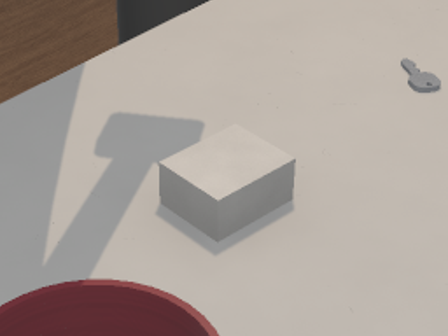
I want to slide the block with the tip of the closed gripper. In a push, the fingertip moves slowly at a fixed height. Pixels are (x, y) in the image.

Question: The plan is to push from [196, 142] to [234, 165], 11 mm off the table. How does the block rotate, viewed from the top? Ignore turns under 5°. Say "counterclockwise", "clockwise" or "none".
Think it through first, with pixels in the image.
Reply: In the image, it goes mostly right.
The center of mass is at [226, 181].
The push's line passes above the center of mass.
Pushing right, above the center of mass, turns it clockwise.
Answer: clockwise
